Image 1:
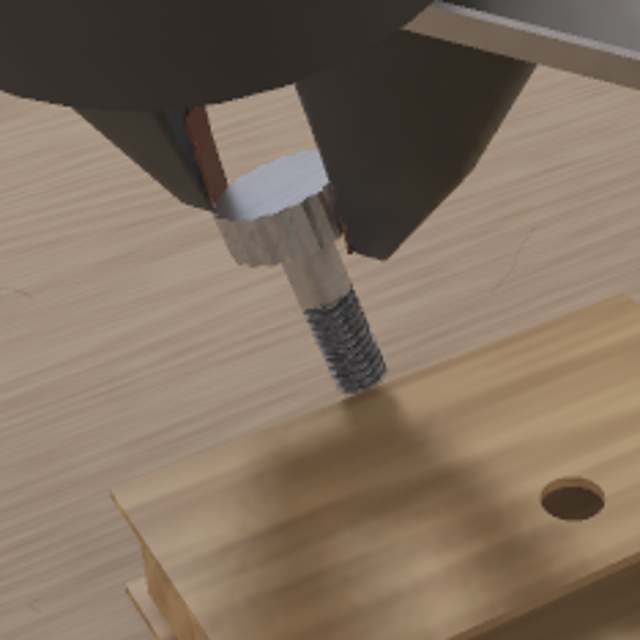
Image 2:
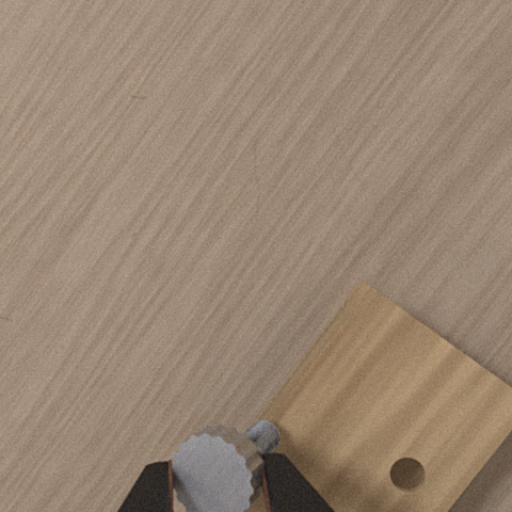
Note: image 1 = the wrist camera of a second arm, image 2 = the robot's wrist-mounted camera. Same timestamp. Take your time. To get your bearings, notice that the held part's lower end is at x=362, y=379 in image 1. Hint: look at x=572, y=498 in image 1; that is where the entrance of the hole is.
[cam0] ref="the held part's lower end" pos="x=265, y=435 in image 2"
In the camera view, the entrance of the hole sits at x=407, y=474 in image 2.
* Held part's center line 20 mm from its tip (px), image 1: x=310, y=259
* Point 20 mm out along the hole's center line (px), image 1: x=574, y=378
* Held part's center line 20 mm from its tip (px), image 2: x=233, y=461
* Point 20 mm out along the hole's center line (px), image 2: x=425, y=509
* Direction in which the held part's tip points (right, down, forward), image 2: [0.46, -0.01, 0.89]
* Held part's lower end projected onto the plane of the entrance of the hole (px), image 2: x=265, y=431
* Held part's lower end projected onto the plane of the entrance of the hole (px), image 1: x=363, y=395
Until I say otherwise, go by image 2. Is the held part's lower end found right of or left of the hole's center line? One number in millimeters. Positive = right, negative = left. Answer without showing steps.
-31.6
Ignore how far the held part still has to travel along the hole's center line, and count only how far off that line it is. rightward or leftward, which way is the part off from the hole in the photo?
leftward
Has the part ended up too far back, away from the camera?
No
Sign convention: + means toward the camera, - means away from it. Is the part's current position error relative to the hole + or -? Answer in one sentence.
The error is +.
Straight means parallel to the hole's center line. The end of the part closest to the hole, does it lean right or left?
It leans right.
